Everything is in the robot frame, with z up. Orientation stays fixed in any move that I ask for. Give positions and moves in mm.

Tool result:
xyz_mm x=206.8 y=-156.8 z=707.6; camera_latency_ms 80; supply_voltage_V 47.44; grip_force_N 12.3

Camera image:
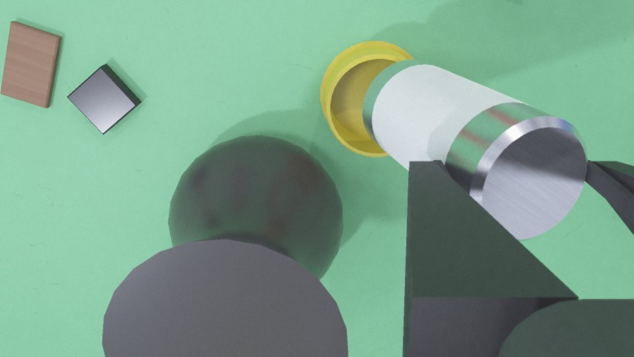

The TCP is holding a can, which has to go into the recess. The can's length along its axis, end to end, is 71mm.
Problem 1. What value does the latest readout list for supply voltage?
47.44 V

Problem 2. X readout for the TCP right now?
206.8 mm
